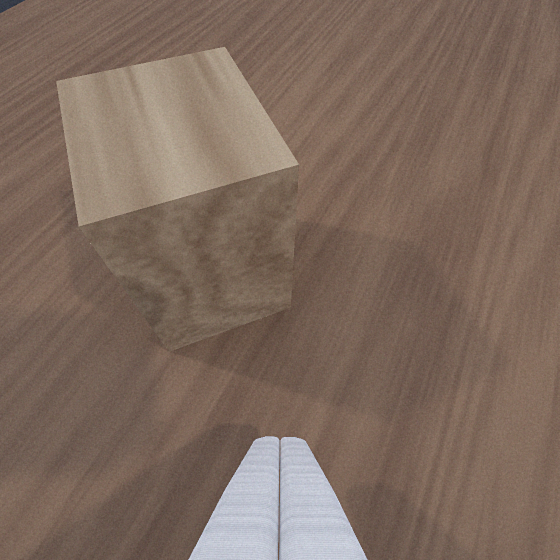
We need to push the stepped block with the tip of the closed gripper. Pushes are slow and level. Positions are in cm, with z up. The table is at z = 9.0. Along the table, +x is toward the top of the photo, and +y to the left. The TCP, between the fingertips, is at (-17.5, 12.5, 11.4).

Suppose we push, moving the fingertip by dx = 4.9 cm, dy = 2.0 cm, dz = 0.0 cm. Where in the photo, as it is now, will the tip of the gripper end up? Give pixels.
(217, 278)

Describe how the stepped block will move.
It slides along with almost no turn.
